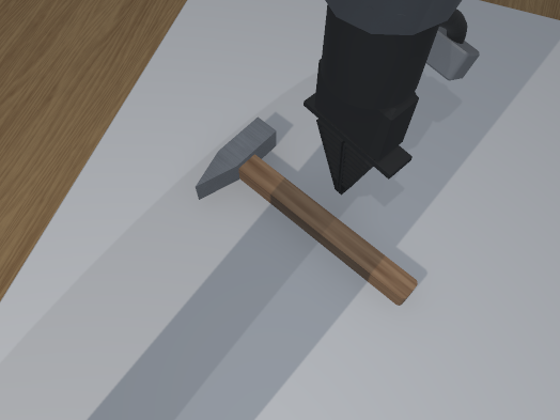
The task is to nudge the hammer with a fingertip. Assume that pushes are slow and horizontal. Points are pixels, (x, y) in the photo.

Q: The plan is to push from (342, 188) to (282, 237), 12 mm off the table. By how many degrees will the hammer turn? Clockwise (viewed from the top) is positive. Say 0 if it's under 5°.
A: 31
